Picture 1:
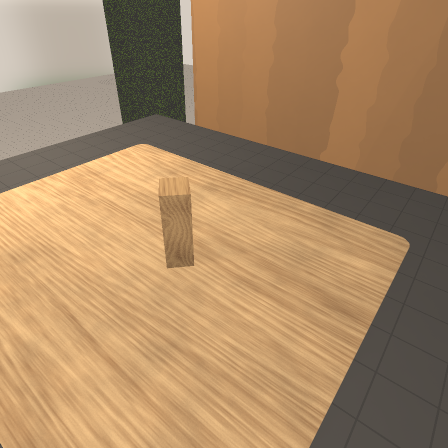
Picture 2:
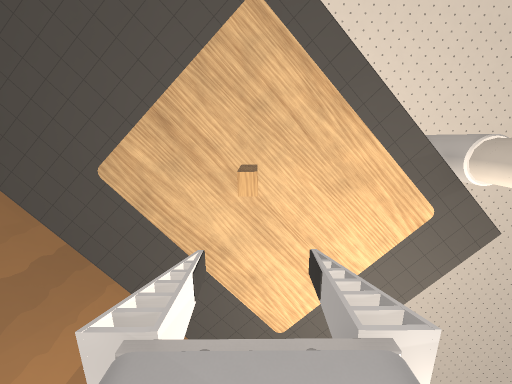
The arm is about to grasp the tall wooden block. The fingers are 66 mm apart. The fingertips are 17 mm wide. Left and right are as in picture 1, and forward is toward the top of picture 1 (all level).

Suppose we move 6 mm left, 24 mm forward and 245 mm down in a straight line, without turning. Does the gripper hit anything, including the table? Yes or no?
No
